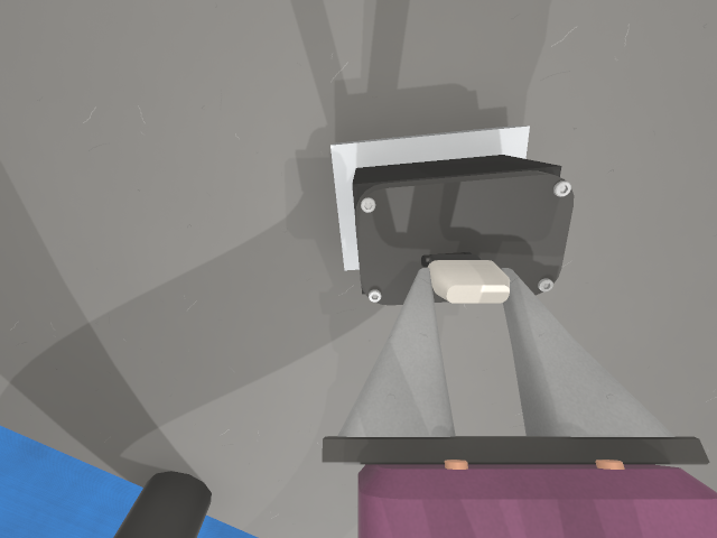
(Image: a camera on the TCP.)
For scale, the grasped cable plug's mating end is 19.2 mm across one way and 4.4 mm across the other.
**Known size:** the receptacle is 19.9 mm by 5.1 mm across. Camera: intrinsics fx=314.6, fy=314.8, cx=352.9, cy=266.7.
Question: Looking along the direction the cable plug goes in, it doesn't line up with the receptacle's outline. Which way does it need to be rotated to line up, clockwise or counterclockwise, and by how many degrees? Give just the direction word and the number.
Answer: counterclockwise 5
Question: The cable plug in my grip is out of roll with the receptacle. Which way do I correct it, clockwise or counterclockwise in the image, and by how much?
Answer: Counterclockwise, by 5°.
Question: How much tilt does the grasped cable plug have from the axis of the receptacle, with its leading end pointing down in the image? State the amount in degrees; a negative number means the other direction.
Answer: -1
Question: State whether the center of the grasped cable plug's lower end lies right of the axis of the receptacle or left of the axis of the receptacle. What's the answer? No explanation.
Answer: right
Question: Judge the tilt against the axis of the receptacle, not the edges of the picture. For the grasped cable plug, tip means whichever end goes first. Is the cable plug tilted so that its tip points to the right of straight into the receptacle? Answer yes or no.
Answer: no
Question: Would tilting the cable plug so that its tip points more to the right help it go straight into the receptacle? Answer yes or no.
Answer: yes
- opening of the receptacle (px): [446, 259]
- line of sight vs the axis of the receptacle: 26 degrees
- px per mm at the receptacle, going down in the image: 2.3
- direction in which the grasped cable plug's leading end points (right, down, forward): [0.00, -0.43, 0.90]
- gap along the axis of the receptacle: 0.5 mm
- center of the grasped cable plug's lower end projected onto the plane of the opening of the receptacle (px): [453, 259]
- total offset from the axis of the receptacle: 2.6 mm
